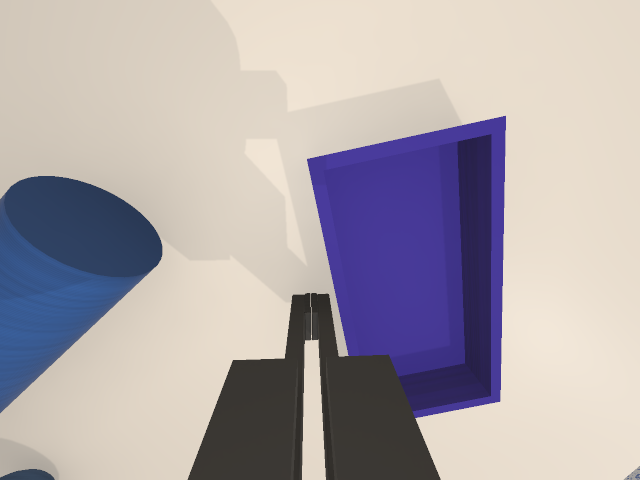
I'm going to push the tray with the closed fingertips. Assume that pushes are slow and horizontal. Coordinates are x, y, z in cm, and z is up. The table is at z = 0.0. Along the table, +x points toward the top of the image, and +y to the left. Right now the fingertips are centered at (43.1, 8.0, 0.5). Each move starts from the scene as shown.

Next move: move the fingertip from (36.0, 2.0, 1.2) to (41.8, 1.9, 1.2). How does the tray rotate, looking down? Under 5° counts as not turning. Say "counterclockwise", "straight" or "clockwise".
counterclockwise

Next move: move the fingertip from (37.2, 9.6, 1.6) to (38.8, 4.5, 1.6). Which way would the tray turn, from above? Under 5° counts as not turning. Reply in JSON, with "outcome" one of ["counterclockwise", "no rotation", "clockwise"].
{"outcome": "counterclockwise"}

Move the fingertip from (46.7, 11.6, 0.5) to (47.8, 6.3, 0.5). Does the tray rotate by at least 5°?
Yes.

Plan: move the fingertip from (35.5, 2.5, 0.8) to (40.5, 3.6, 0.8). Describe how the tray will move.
It slides along with almost no turn.

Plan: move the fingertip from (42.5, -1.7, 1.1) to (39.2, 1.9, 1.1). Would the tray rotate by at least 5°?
Yes.

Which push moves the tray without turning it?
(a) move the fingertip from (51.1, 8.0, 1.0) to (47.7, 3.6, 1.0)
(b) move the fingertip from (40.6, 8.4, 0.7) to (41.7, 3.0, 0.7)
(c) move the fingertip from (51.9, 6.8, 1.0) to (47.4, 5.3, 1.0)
(c)

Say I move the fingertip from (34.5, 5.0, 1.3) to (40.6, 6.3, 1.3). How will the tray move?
It slides, and turns clockwise by about 15° (seen from above).

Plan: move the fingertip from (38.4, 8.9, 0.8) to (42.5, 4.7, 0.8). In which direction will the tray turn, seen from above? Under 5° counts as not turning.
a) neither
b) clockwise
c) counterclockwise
c
